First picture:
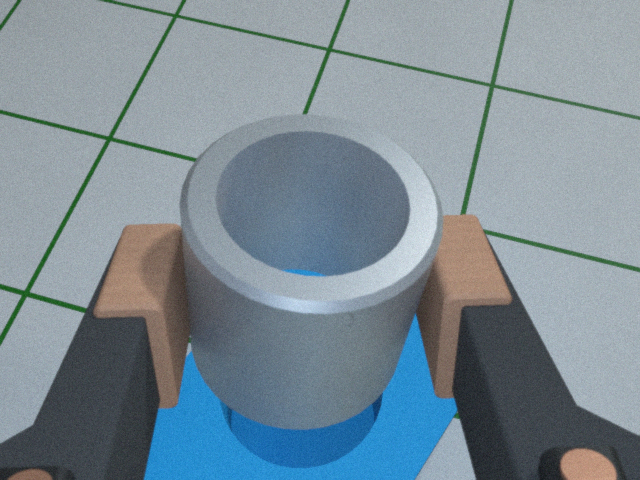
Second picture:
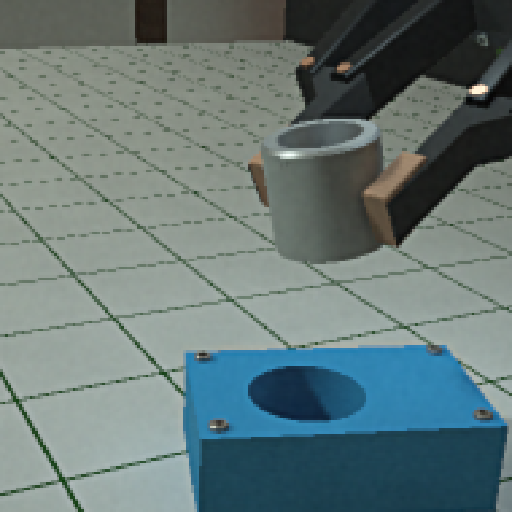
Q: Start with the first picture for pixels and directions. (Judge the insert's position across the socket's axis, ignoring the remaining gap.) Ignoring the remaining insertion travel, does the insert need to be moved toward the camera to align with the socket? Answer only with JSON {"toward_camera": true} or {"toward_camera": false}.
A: {"toward_camera": false}
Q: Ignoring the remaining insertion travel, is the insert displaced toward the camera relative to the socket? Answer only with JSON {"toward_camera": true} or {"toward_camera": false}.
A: {"toward_camera": true}
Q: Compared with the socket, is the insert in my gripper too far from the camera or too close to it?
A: It's too close to the camera.
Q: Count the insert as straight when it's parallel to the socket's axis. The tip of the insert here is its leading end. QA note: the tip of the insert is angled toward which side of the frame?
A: Left
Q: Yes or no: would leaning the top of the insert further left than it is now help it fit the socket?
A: yes
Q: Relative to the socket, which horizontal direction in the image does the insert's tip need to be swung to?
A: Right
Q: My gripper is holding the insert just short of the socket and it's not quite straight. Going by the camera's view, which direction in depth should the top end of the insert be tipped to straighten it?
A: Toward the camera
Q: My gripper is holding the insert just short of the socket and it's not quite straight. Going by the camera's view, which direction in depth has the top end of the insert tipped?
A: Away from the camera
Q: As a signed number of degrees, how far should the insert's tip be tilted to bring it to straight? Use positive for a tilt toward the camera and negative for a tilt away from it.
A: -9°
